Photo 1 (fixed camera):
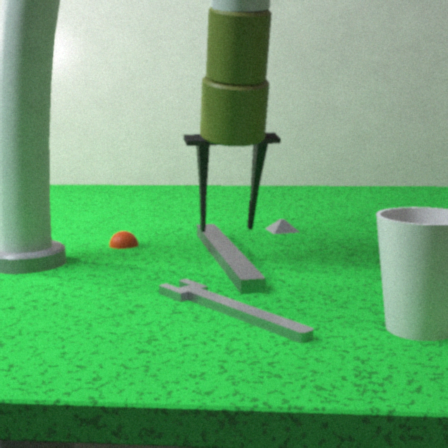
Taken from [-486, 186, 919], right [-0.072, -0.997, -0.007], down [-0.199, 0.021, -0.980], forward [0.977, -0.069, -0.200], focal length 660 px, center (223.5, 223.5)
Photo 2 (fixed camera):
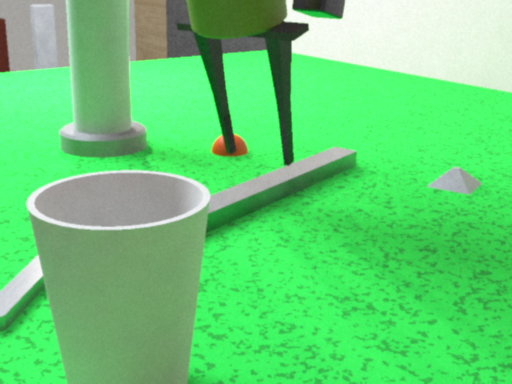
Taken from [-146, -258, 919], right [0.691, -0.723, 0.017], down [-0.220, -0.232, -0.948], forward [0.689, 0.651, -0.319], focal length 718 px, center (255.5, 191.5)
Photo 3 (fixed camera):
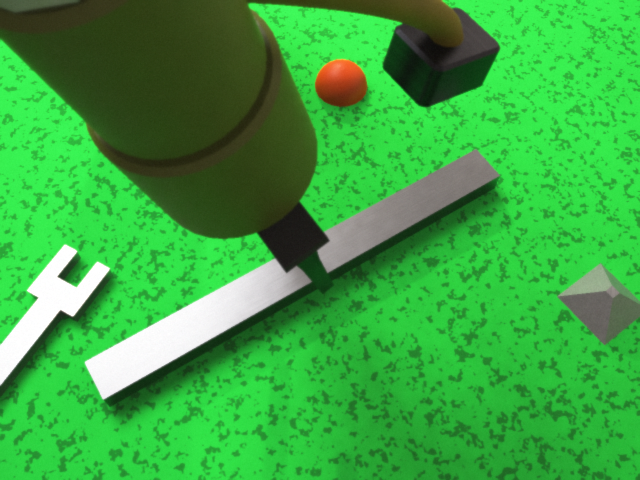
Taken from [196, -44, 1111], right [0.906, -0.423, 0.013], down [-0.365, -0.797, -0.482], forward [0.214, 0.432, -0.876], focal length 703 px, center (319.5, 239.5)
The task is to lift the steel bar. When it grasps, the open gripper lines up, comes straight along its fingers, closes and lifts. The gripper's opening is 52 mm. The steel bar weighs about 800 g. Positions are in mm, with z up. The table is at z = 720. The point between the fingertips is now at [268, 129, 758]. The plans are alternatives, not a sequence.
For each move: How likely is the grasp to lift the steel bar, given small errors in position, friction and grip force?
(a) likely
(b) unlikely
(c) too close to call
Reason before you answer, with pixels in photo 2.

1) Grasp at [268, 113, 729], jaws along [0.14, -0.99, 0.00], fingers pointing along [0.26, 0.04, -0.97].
Open fingertips: [248, 189] and [300, 202]
Their height above the table: 9 mm
Way in: a finger hits the steel bar at [244, 184].
Answer: b

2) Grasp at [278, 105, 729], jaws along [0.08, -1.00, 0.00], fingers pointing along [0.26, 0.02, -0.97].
Open fingertips: [264, 188] and [315, 202]
Their height above the table: 9 mm
Way in: a finger hits the steel bar at [260, 183].
Answer: b
